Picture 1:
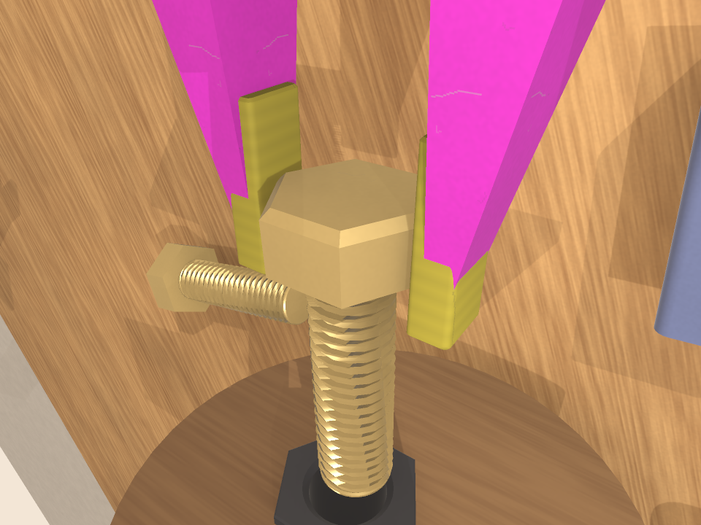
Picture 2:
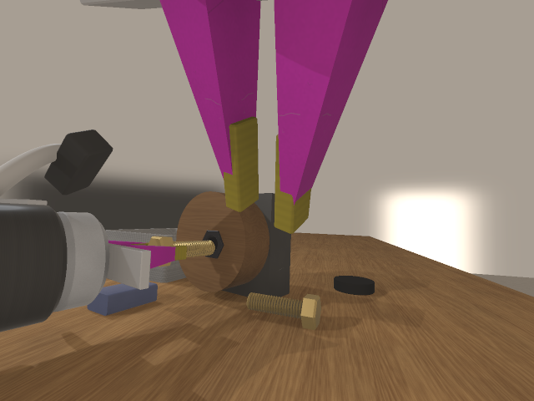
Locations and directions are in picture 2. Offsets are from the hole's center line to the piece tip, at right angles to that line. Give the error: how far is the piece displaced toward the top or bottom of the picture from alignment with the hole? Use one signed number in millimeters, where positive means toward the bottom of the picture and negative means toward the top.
+4 mm
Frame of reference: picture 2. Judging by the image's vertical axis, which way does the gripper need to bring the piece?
Up
